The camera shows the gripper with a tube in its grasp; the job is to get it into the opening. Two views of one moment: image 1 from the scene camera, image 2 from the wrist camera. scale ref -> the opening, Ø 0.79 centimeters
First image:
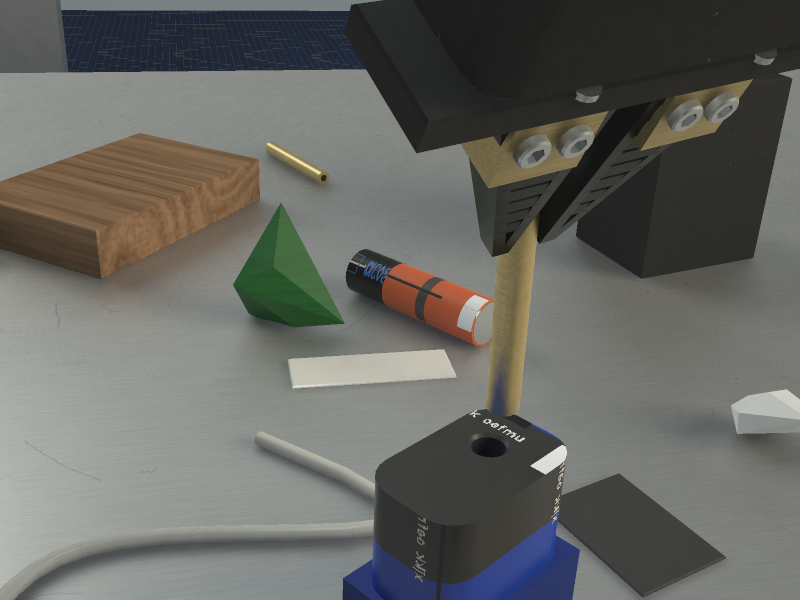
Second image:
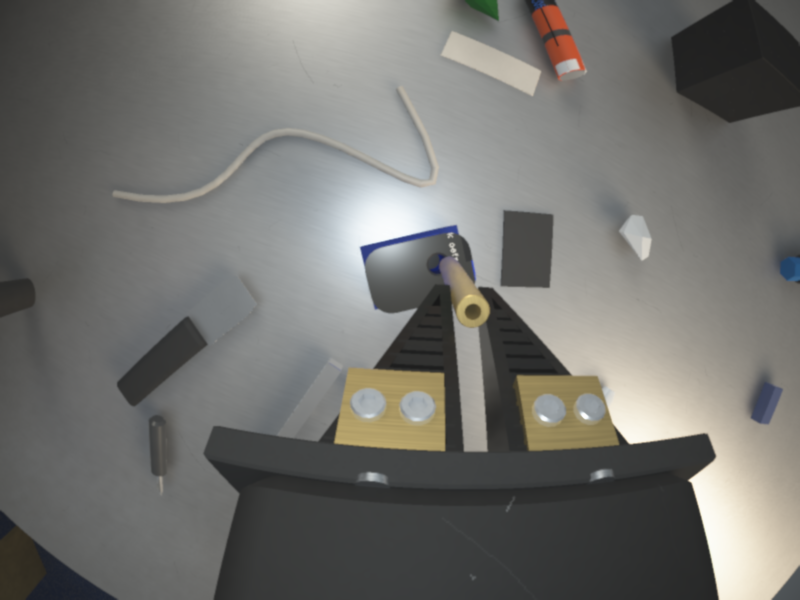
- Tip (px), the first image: (502, 405)
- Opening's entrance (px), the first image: (488, 444)
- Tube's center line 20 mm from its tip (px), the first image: (509, 330)
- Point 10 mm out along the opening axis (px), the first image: (492, 406)
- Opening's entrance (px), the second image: (438, 264)
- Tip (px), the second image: (449, 266)
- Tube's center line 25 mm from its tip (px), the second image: (456, 279)
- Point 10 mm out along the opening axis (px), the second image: (442, 266)
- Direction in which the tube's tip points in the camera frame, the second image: [0.04, -0.25, 0.97]
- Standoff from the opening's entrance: 9.3 mm
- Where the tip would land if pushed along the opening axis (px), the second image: (445, 264)
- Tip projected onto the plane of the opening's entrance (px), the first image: (498, 441)
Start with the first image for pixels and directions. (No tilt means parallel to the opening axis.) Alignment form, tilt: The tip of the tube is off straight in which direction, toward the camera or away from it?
The tip is off straight by 6° away from the camera.
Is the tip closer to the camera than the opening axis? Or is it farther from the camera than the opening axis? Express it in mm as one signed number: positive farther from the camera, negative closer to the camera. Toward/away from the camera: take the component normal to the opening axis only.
1.8
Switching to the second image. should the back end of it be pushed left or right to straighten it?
right
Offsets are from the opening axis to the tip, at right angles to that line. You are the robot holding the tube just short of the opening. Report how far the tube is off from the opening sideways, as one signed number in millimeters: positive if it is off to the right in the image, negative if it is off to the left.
+2.8 mm
